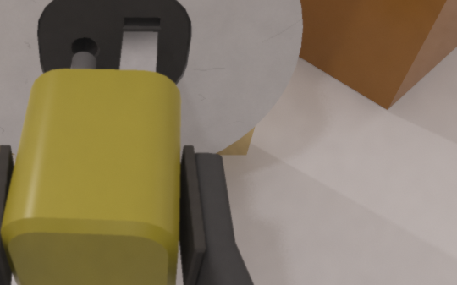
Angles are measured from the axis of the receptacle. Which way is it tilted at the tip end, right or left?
right

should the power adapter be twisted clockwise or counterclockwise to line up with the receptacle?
clockwise

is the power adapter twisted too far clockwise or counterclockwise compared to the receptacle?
counterclockwise
